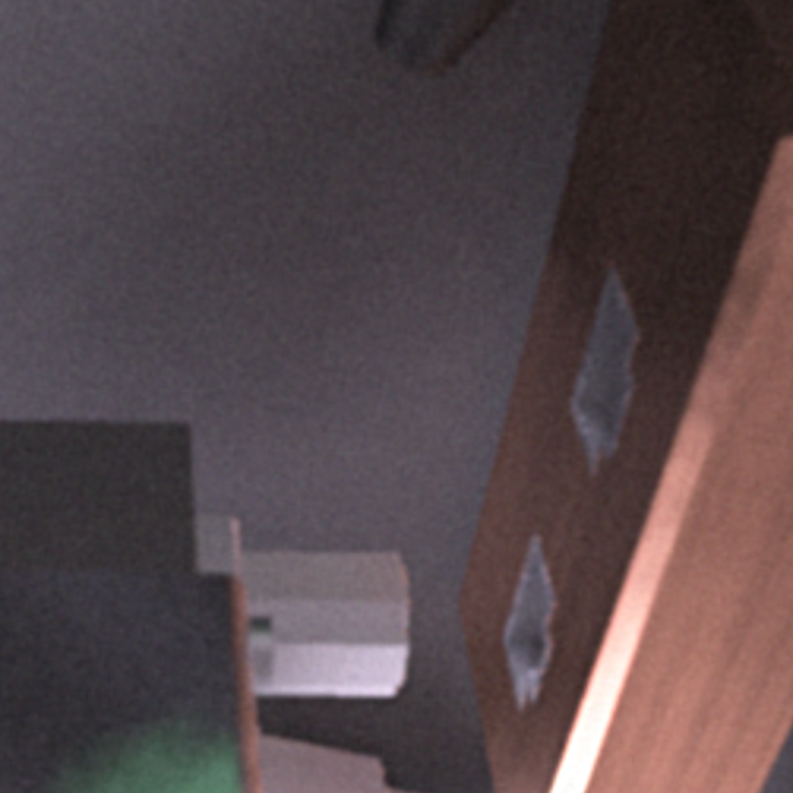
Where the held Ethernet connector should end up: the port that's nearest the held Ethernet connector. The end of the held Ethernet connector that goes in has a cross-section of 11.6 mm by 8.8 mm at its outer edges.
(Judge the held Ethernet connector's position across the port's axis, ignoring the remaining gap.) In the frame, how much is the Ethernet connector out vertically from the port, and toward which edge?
1 mm, toward the bottom edge
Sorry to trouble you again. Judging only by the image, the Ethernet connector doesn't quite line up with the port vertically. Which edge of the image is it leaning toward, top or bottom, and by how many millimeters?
Bottom, 1 mm
